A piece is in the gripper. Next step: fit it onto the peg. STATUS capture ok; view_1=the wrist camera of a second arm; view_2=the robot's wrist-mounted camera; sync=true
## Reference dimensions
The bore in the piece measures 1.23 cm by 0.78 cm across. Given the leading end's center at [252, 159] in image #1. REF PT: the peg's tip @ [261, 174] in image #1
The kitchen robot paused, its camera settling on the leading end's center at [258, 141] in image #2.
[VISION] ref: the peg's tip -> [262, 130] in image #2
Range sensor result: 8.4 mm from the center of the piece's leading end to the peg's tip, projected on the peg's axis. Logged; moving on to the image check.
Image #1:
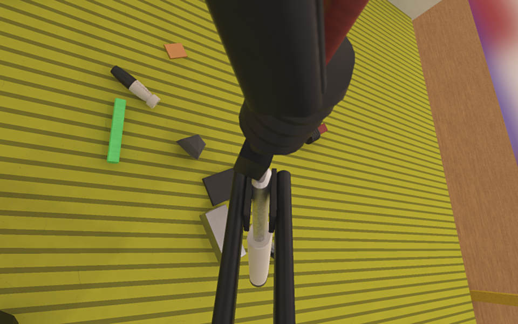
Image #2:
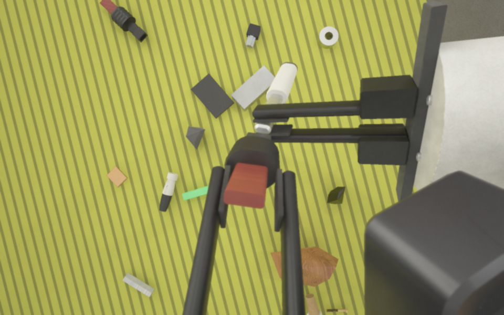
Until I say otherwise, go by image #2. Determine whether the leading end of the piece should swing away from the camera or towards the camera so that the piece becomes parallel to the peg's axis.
towards

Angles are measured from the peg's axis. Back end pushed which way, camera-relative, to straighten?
Away from the camera.

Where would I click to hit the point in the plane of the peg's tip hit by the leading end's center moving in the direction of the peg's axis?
[261, 135]

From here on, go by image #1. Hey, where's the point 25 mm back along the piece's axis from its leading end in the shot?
[272, 124]

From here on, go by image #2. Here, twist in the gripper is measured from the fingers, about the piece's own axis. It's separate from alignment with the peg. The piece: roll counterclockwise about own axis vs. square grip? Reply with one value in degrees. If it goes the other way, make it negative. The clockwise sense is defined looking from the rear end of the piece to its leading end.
-3.4

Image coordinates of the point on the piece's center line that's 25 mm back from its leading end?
[255, 152]

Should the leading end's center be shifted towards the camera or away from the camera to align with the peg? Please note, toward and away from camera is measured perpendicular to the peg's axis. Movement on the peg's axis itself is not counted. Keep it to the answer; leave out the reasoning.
towards

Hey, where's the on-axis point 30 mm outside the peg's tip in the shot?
[251, 155]

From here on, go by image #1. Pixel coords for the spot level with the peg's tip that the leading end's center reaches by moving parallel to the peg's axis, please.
[252, 172]

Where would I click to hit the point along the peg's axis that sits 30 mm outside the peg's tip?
[263, 120]

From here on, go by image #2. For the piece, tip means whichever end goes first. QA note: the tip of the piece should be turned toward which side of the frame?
Right

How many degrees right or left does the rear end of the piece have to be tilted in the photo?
2.3° left.
